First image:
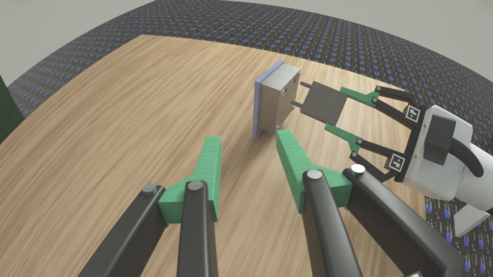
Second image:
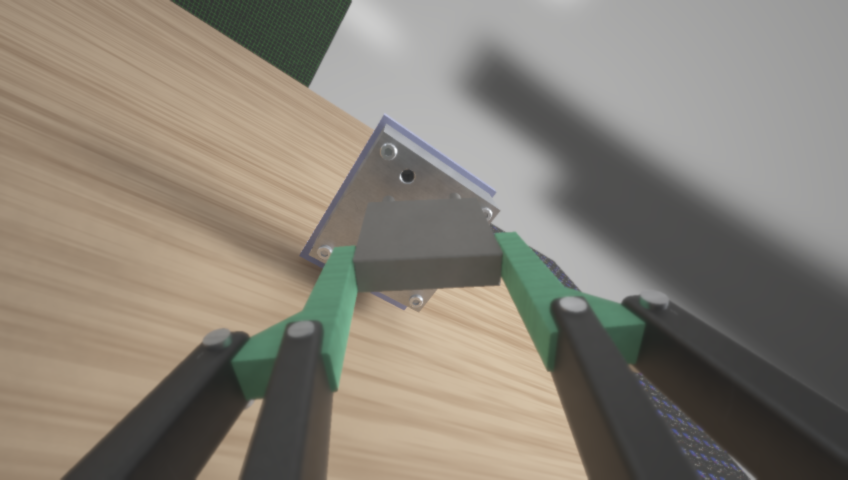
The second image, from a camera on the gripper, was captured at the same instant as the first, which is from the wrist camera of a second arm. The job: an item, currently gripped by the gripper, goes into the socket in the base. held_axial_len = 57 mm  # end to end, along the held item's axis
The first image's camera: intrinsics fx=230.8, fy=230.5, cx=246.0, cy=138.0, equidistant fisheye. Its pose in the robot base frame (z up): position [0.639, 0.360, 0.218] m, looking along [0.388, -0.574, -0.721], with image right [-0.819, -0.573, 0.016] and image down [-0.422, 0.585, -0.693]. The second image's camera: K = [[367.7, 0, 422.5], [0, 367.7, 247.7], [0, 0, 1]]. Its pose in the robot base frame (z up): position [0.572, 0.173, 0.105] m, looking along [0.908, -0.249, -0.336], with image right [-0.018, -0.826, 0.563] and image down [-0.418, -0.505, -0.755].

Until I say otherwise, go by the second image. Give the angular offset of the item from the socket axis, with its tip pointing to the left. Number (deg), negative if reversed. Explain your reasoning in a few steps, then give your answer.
Tip at [421, 199]
50 mm back along its center line: [427, 260]
If it were straight, that would be at [430, 256]
The difference has a component of 3.9 px to the left
At about 3.55 px/mm, that's 3.9 / 3.55 = 1.1 mm
Its back end leans asin(1.1 / 50) = 1° that way, so its tip points to the right
=> -1

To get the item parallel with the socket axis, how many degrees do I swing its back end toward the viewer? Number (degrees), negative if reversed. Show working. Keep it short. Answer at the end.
If it were straight, the item would be seen about 19° from end-on
It's seen about 20° from end-on
Its back end leans 20 - 19 = 1° away from the viewer, so its tip points toward the viewer
=> 1

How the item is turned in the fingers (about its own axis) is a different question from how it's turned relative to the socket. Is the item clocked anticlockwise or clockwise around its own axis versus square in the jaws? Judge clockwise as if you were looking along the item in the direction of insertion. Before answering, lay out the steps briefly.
Across its tip, its midline runs from [382, 201] to [459, 197]
Square in the fingers, that would run from [382, 202] to [459, 196]
So it's rolled about 2° clockwise
=> Clockwise

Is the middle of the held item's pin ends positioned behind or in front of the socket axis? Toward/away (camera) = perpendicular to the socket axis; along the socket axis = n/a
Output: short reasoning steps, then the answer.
The second image: tip at [421, 199], socket at [433, 193]
The first image: tip at [296, 92], socket at [290, 85]
Let g be the gap along the axis, d the offset away from the second image's camera, and s the offset to the right in the second image
s ≈ -5.5 mm
In the second image it looks 1.2 mm out along the axis: 0.31 g + 0.95 d + 0.05 s = 1.2
In the first image it looks 8.5 mm out along the axis: 0.96 g + 0.27 d + 0.05 s = 8.5
Solving: g = 9.6 mm, d = -1.6 mm
=> In front

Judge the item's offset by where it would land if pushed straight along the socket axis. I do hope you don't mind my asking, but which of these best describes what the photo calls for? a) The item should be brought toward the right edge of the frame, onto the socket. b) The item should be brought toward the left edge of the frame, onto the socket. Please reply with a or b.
a

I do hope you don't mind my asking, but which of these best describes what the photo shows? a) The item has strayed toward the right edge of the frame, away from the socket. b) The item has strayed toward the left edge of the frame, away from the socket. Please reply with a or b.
b

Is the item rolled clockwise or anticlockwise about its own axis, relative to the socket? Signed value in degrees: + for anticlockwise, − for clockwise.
36

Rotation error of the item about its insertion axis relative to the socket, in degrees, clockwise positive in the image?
-36
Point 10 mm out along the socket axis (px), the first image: [298, 88]
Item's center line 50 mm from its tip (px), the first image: [335, 109]
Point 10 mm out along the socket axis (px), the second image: [435, 200]
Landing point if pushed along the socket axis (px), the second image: [420, 192]
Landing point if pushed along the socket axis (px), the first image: [288, 89]
